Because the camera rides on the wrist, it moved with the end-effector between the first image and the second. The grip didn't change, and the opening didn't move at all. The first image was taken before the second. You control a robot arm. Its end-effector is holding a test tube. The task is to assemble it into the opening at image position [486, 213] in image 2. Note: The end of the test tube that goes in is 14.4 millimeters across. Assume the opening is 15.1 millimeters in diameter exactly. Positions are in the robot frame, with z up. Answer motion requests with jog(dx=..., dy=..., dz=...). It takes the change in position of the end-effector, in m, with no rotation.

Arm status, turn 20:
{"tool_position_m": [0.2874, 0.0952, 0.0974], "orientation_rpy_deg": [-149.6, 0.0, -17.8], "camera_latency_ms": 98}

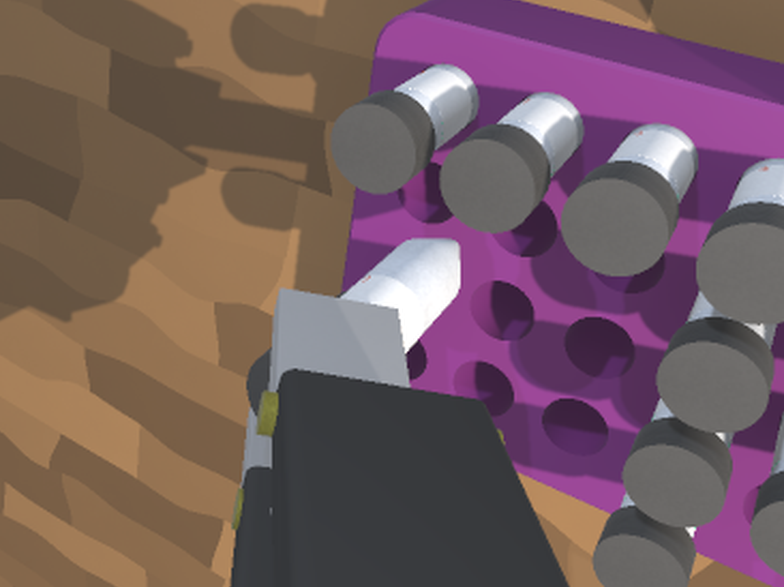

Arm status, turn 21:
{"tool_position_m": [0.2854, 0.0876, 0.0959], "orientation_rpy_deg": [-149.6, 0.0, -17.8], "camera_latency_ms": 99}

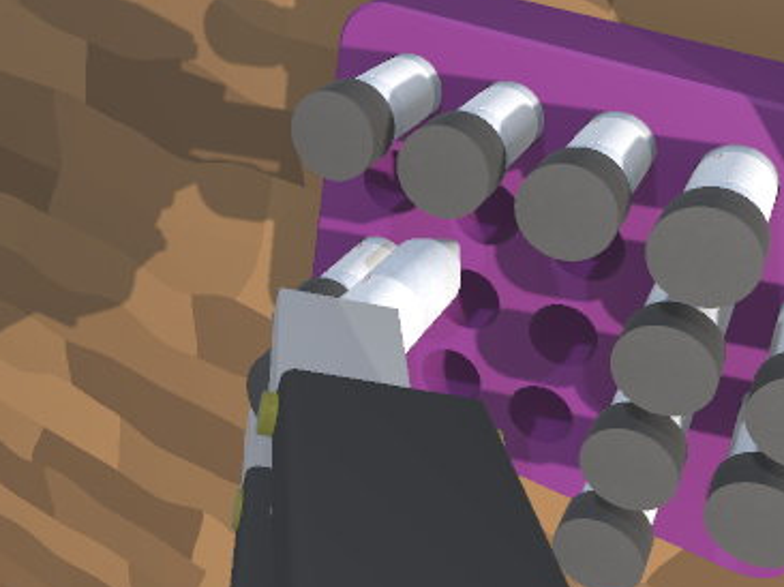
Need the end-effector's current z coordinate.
0.0959 m
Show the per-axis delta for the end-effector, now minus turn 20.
[-0.0020, -0.0076, -0.0015]
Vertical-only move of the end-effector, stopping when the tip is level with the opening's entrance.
jog(dx=0.0000, dy=0.0000, dz=-0.0172)
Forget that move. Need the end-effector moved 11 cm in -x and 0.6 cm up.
jog(dx=-0.1100, dy=0.0000, dz=0.0060)
